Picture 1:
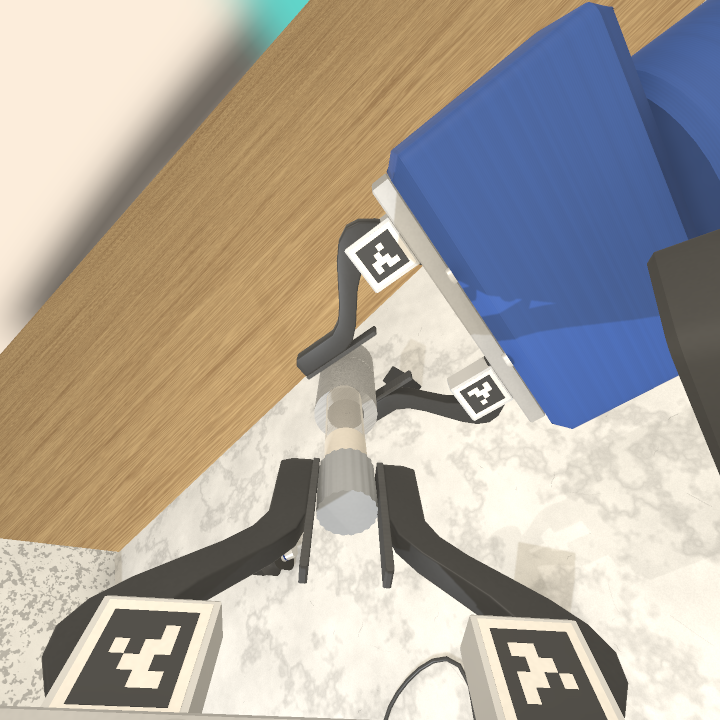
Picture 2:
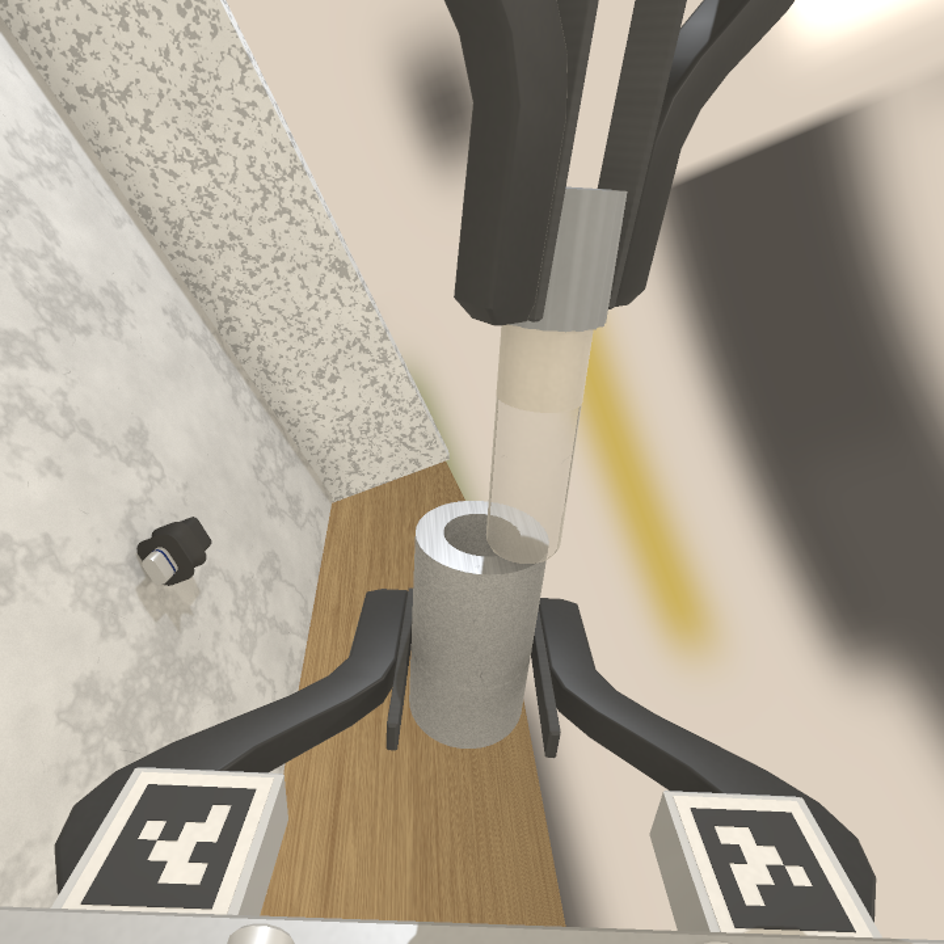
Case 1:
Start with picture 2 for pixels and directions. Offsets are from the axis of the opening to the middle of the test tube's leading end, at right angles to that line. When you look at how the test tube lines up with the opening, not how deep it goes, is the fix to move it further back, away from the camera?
Yes
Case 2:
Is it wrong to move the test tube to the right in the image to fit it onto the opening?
Yes
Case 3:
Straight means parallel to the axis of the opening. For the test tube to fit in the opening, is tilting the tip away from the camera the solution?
No
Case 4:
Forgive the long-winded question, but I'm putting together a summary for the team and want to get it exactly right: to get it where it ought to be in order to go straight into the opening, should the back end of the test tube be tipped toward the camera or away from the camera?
Away
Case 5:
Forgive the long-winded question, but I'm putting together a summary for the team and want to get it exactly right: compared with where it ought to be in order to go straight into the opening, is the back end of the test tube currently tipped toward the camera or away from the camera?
Toward
